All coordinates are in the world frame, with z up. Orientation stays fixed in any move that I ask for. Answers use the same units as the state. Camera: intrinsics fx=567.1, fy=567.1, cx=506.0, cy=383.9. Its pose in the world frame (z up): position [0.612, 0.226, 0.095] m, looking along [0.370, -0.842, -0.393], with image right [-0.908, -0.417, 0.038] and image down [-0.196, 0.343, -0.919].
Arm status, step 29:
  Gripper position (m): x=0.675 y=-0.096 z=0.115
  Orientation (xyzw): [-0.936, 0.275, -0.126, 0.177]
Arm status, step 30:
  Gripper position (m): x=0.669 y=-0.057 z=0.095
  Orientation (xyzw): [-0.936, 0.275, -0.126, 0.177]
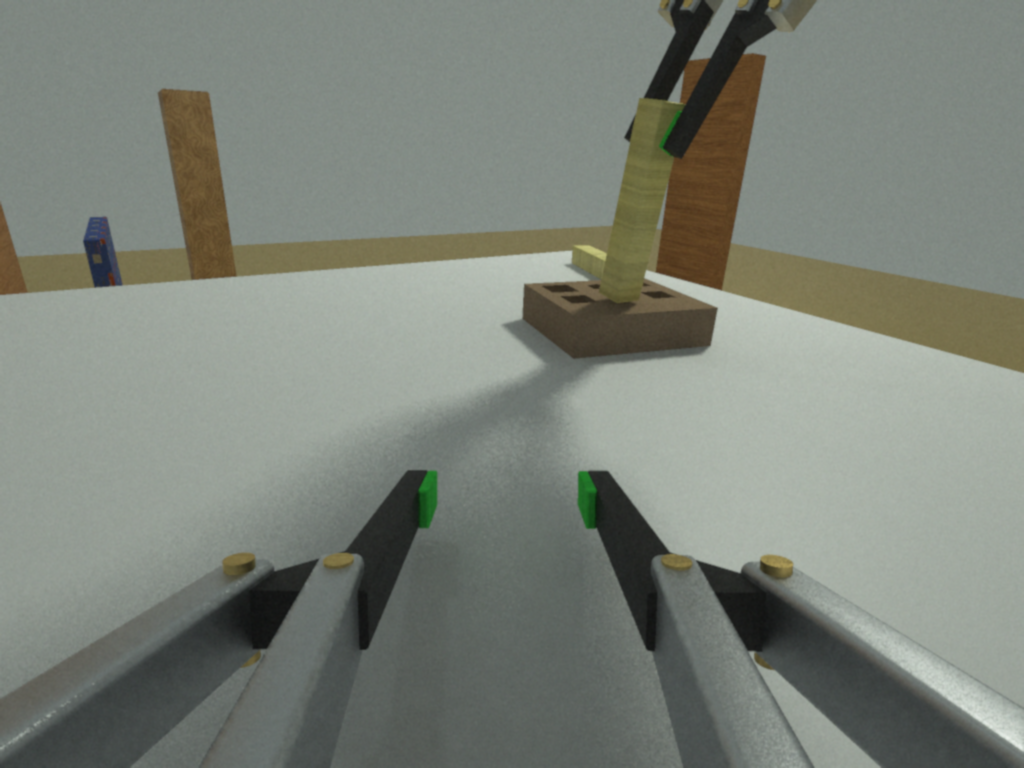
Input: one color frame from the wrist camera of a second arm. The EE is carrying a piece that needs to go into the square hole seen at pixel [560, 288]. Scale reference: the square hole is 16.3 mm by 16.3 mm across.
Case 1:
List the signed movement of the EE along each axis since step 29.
x=-0.006 y=0.039 z=-0.020

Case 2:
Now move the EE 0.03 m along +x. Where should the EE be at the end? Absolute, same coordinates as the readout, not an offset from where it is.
x=0.699 y=-0.057 z=0.095
